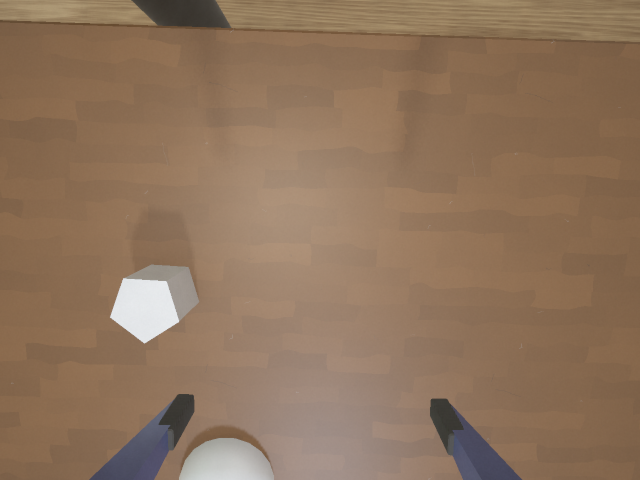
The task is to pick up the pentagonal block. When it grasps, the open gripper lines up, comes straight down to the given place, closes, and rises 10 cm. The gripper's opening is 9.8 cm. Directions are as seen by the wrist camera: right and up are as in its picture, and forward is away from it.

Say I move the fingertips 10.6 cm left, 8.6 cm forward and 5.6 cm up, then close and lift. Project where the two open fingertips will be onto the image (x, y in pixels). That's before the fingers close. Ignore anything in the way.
(67, 259) and (223, 262)

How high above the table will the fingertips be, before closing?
2.0 cm

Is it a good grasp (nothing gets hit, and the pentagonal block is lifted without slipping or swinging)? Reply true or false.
false
